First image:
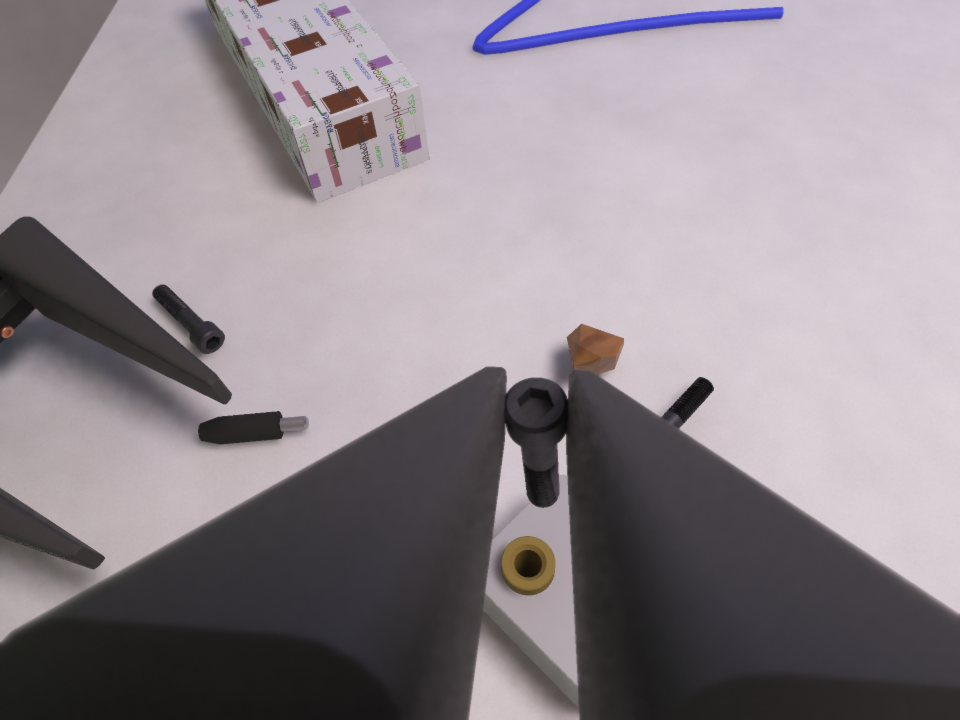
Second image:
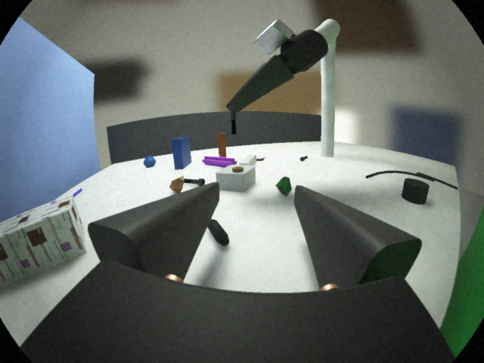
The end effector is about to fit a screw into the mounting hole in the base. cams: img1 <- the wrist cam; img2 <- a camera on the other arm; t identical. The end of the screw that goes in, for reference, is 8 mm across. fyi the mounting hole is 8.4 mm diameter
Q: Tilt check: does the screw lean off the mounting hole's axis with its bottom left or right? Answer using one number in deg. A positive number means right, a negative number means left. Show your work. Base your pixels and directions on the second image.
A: Bottom at [234, 134]
30 mm back along its center line: [233, 113]
If it were straight, that would be at [232, 113]
The difference has a component of 0.4 px right
At about 0.71 px/mm, that's 0.4 / 0.71 = 0.6 mm
Its upper end leans asin(0.6 / 30) = 1° that way, so its bottom points left
So: -1
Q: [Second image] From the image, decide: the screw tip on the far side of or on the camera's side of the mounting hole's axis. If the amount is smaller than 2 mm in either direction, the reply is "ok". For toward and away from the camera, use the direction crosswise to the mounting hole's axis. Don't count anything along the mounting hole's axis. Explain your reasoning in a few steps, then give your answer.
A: The second image: bottom at [234, 134], mounting hole at [237, 167]
The first image: bottom at [543, 493], mounting hole at [528, 562]
Let g be the gap along the axis, d the offset away from the second image's camera, and s the offset to the right in the second image
s ≈ -2.6 mm
In the second image it looks 47.7 mm out along the axis: 0.98 g + 0.22 d = 47.7
In the first image it looks 3.1 mm across the axis (right is positive): 0.96 d - 0.28 s = 3.1
Solving: g = 48.1 mm, d = 2.5 mm
So: Far side
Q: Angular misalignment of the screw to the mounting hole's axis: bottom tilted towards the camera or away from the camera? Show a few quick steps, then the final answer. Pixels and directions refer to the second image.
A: If it were straight, the screw would be seen about 88° from end-on
It's seen about 85° from end-on
Its upper end leans 88 - 85 = 3° towards the camera, so its bottom points away from the camera
So: Away
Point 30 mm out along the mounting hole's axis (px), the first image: [529, 526]
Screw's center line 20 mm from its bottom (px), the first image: [540, 456]
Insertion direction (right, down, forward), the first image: [0.05, 0.56, 0.83]
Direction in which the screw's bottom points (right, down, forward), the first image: [0.11, 0.56, 0.82]
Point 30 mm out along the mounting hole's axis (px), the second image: [236, 147]
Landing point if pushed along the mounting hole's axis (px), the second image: [235, 167]
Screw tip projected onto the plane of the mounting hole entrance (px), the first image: [538, 556]
